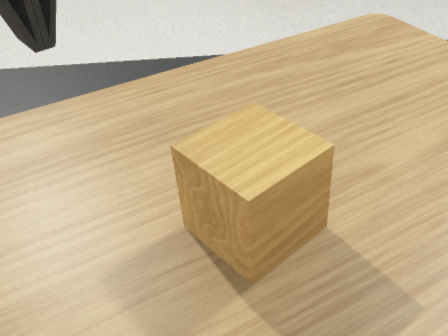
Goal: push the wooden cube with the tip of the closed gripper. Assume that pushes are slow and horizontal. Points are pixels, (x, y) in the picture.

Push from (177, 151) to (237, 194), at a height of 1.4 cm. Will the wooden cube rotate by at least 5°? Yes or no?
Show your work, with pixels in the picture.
In the picture, it goes mostly right.
The center of mass is at (253, 188). Projected to the push's height, it's at (254, 205).
The push's line passes through the center of mass.
Pushing right, through the center of mass, slides it with almost no turn.
Answer: No
